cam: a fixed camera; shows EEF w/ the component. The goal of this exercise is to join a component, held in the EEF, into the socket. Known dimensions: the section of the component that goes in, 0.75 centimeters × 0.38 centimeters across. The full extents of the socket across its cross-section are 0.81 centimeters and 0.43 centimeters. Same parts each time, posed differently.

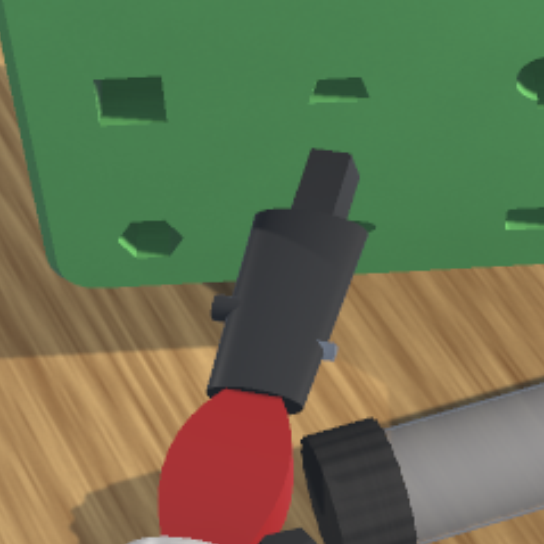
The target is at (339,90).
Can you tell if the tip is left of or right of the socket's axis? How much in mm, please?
left, 1.6 mm

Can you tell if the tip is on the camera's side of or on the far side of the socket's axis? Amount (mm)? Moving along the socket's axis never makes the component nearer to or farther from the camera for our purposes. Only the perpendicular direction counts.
far side, 1.0 mm

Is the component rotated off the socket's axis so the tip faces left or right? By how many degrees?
right, 16°

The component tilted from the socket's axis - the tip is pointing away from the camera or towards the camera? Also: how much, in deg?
away, 5°

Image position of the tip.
(332,160)

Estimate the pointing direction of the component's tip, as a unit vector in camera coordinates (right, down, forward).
[0.23, -0.71, 0.67]

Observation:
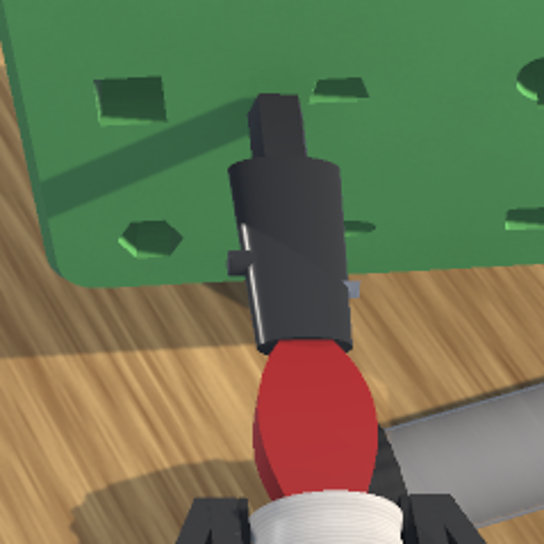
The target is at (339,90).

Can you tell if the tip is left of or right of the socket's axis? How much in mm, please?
left, 8.5 mm

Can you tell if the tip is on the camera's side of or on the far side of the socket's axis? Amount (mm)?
far side, 1.5 mm

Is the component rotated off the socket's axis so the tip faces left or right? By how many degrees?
left, 3°

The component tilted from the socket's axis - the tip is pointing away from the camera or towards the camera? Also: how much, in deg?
0°

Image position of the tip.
(276,103)

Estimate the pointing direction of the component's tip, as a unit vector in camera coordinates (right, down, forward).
[-0.10, -0.76, 0.64]

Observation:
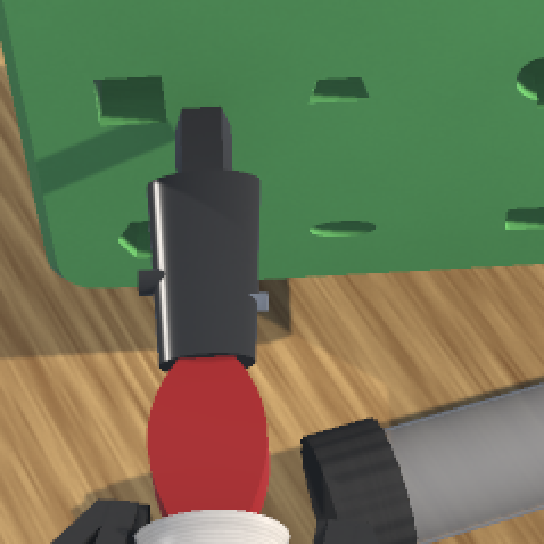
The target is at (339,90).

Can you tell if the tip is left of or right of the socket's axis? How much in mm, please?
left, 18.5 mm

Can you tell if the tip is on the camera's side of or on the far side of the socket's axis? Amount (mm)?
far side, 2.6 mm

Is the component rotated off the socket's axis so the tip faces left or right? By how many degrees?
0°

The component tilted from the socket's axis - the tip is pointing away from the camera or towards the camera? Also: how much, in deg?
0°

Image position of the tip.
(202,116)

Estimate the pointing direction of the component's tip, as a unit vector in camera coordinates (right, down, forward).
[-0.05, -0.77, 0.64]
